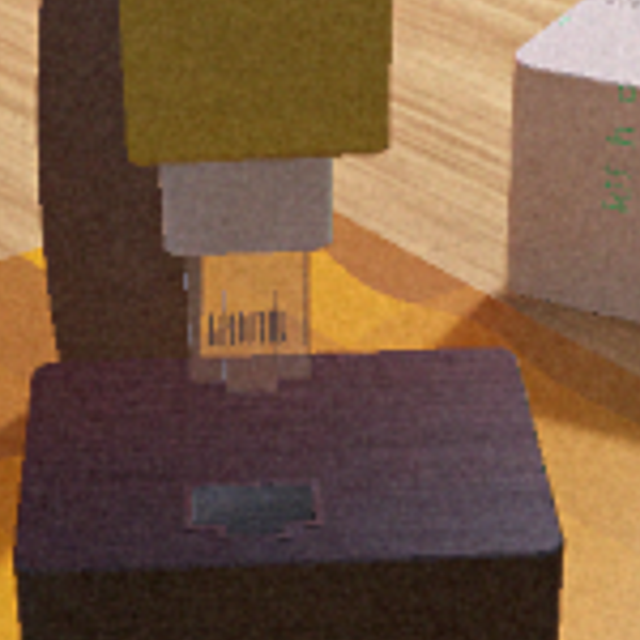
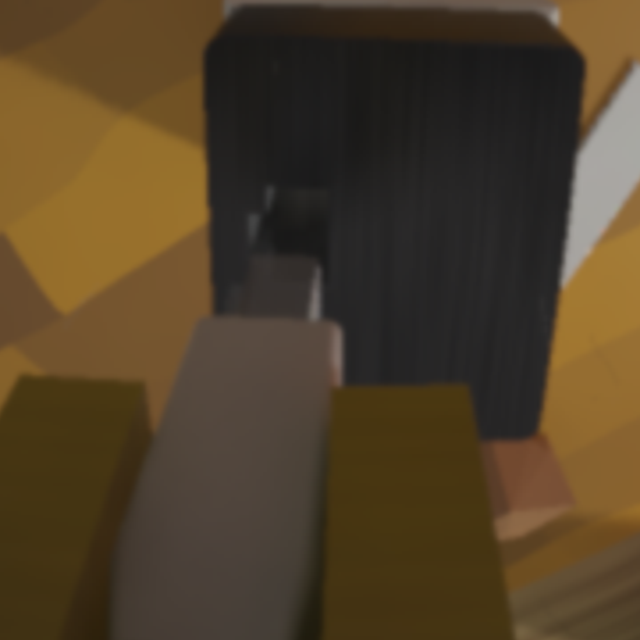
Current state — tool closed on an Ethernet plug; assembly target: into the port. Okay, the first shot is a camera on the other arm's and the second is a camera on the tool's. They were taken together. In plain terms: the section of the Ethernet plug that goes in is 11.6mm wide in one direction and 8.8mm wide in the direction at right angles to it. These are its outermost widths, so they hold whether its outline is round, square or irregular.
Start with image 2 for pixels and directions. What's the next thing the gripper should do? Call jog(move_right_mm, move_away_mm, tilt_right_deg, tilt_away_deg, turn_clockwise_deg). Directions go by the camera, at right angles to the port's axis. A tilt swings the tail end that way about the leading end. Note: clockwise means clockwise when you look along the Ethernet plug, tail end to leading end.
jog(-0.1, 0.1, 1, 0, 1)
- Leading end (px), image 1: [249, 364]
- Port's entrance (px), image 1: [253, 504]
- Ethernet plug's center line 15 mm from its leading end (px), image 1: [245, 226]
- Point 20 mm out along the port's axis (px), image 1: [248, 329]
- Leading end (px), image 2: [287, 305]
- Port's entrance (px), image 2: [298, 237]
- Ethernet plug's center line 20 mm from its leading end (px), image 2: [263, 425]
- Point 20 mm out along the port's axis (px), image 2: [283, 325]
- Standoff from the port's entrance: 16.1 mm
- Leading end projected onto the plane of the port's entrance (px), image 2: [299, 236]
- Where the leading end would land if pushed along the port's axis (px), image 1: [252, 504]

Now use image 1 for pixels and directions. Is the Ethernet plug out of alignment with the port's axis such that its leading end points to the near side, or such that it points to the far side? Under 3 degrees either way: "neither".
neither

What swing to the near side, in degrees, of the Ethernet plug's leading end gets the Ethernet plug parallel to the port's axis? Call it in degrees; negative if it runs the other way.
1
